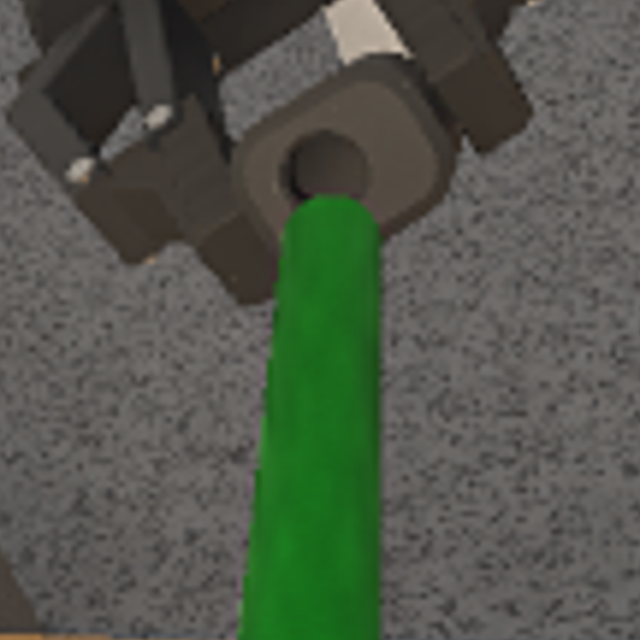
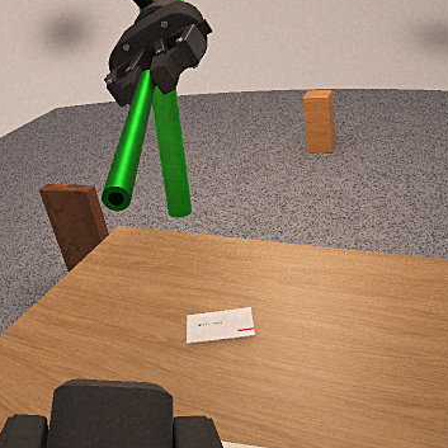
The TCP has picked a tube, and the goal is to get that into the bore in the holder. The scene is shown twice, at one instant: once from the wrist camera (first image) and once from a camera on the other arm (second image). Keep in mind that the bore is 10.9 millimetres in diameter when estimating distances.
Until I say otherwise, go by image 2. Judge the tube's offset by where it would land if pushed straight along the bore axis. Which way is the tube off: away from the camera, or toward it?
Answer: away

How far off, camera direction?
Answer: 3.6 mm too far from the camera.

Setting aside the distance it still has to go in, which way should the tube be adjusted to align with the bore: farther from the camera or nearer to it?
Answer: Nearer

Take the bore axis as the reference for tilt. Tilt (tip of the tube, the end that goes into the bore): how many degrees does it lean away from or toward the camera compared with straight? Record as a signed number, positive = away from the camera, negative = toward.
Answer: -13°

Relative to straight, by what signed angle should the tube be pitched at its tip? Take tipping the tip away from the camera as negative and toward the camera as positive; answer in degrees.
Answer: -13°

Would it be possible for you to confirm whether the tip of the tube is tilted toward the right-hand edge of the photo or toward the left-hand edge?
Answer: It is tilted toward the left-hand edge.

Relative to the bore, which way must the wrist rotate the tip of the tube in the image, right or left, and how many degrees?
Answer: Right, 5 degrees

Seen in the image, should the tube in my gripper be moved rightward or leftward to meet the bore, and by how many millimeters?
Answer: Rightward, 6.8 mm
